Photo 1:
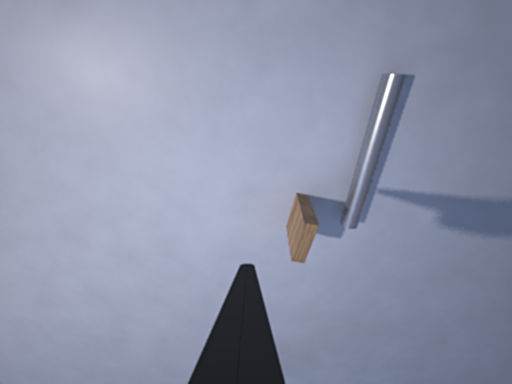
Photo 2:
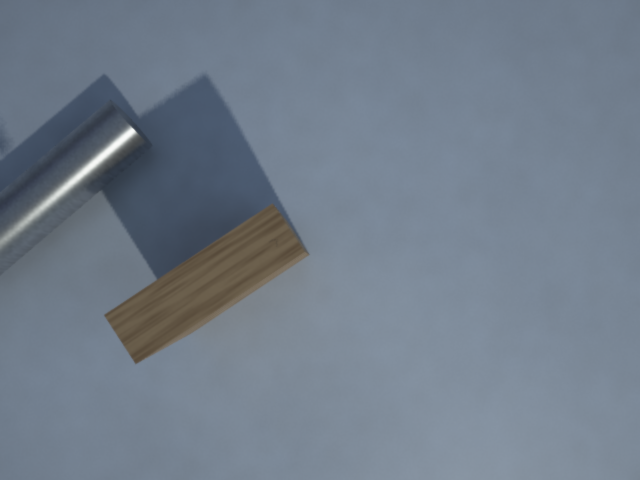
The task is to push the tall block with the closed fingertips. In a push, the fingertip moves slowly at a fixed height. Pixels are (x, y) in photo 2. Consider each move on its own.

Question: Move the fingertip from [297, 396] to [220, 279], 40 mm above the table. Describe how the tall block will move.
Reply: It starts to tip over.

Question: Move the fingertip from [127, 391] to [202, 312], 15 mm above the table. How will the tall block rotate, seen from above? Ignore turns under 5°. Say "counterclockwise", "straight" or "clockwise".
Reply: straight
